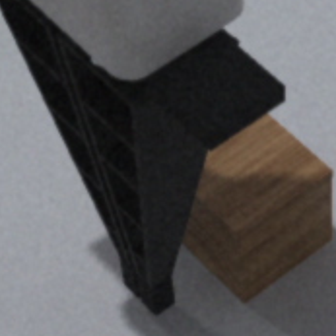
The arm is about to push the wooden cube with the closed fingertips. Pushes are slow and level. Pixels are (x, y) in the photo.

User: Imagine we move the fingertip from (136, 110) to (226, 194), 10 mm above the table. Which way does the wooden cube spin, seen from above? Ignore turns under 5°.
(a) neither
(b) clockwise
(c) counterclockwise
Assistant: a
